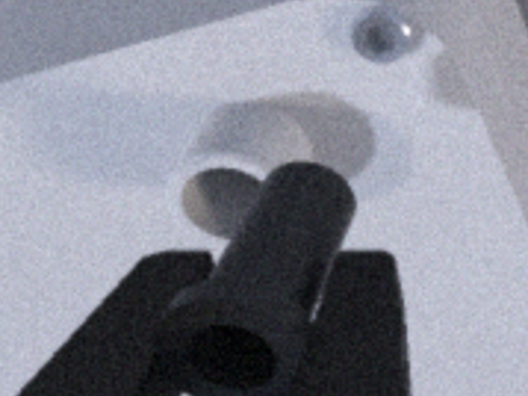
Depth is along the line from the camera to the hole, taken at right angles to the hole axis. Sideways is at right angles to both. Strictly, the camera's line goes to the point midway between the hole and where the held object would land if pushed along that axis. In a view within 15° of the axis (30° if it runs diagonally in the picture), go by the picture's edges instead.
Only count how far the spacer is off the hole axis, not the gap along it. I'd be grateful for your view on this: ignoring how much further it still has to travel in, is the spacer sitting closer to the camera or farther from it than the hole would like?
closer
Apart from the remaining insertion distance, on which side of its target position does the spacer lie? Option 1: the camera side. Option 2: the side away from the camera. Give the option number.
1
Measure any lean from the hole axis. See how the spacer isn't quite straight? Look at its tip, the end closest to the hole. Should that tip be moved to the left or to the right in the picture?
Left
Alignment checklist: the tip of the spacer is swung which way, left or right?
right
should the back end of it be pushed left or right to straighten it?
right
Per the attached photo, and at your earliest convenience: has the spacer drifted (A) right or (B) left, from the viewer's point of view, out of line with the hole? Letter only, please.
A
